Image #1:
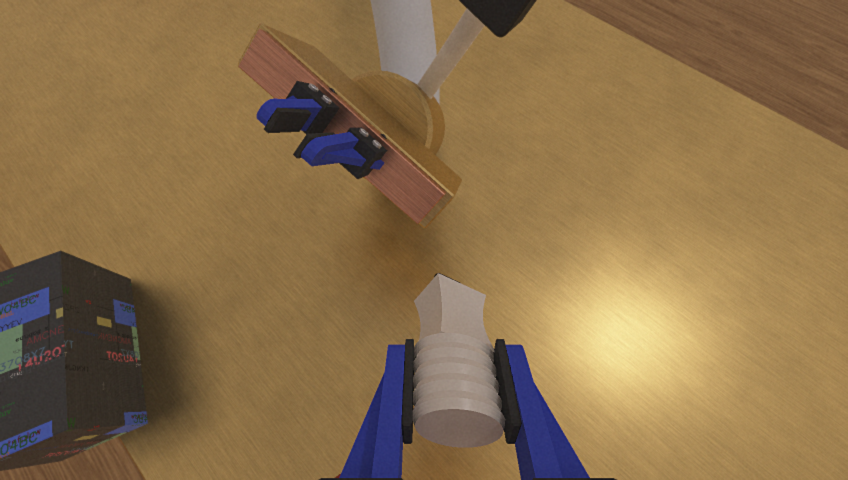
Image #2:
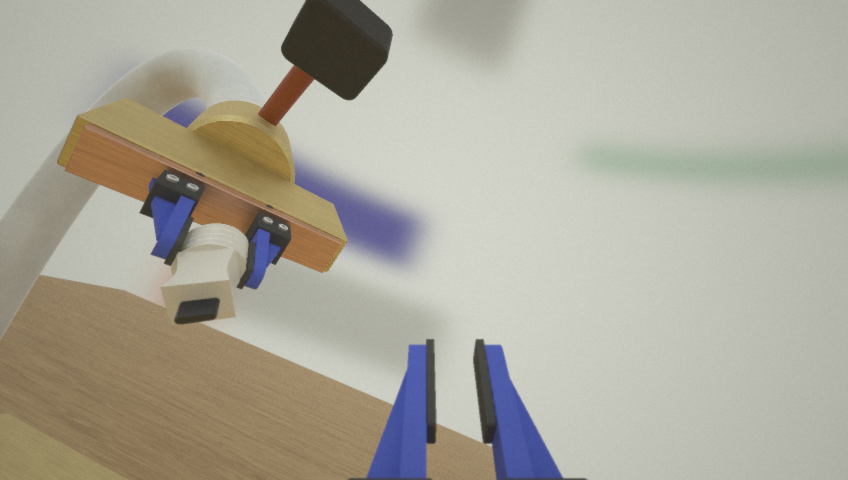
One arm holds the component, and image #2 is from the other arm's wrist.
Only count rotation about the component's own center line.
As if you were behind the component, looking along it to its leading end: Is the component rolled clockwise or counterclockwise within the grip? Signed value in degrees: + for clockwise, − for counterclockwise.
32

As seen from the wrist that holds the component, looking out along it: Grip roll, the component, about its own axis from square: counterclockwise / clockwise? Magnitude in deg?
32° clockwise
